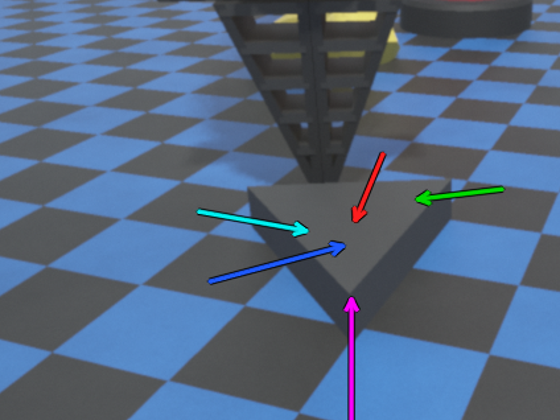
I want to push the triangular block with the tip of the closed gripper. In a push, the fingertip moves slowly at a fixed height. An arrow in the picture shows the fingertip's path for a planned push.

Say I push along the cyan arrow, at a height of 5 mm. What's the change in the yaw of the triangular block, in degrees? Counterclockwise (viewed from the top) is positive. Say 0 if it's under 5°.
-26
